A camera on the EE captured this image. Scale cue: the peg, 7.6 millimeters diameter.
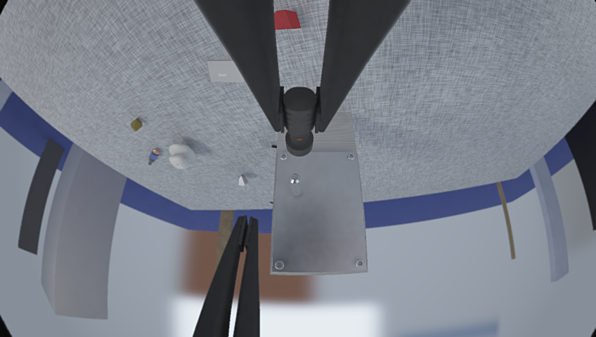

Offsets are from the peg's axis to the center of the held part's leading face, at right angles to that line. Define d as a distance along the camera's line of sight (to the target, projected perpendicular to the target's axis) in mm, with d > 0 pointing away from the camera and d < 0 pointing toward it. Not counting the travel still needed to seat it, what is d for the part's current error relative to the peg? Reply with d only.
7

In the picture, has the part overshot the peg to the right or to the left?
It has overshot to the right.

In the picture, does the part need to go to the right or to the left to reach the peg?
It needs to go to the left.

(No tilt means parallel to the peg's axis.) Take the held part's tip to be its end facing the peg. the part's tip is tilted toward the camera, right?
no

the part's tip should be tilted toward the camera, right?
yes
